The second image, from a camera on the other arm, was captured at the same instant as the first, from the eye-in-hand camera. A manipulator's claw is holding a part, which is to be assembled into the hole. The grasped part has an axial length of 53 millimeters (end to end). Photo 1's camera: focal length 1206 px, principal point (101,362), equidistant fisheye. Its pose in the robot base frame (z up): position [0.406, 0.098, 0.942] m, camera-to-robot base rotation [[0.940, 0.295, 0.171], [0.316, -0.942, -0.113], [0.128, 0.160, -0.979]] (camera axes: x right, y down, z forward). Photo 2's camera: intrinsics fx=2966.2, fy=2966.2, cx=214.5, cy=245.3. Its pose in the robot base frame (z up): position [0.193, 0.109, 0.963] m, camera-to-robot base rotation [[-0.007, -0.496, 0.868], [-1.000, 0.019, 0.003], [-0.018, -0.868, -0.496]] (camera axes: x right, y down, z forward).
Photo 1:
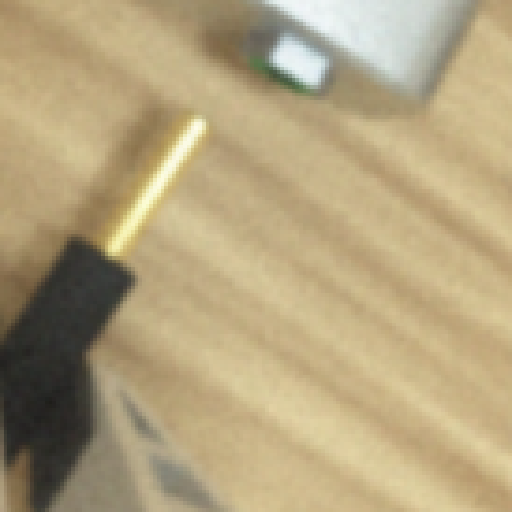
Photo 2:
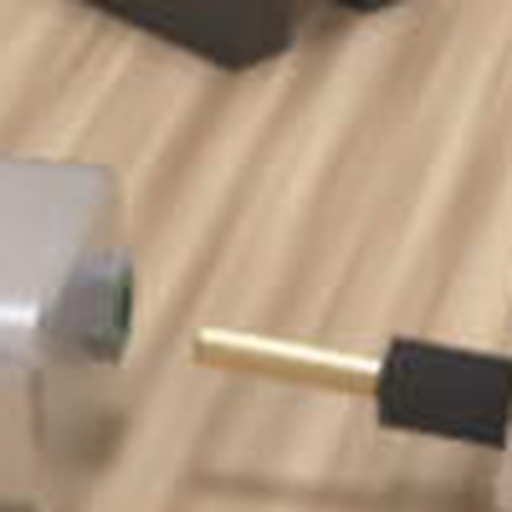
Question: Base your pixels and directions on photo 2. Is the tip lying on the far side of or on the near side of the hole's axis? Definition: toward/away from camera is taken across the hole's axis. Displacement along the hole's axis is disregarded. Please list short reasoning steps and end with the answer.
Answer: Photo 2: tip at (197,343), hole at (125,307)
Photo 1: tip at (201,115), hole at (280,76)
Let g be the gap along the axis, d the offset away from photo 2's camera, and s the offset downward in photo 2
s ≈ 2.9 mm
In photo 2 it looks 7.0 mm out along the axis: 0.98 g + 0.19 d = 7.0
In photo 1 it looks -5.3 mm across the axis (right is positive): 0.72 d - 0.69 s = -5.3
Solving: g = 8.0 mm, d = -4.6 mm
Final answer: Near side
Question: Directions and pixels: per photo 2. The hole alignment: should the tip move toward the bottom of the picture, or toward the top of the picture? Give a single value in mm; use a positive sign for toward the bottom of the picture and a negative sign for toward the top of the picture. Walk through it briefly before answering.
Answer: Tip at (197,343), hole at (125,307)
Gap along the axis ≈ 8.0 mm
Pushed straight in, it lands at (113,336)
Its miss has a component of 30.4 px toward the bottom of the picture
Scale that way ≈ 10.56 px/mm
Offset = 30.4 / 10.56 = 2.9 mm
Final answer: -2.9
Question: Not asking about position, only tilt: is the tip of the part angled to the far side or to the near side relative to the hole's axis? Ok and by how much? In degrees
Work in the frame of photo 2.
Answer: Far side, 1°
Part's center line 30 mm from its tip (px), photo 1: (43,348)
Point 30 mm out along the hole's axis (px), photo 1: (143,320)
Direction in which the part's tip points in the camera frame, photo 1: [0.55, -0.82, -0.15]
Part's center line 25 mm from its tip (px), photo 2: (459,394)
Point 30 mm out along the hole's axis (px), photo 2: (437,332)
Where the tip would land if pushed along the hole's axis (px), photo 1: (237,50)
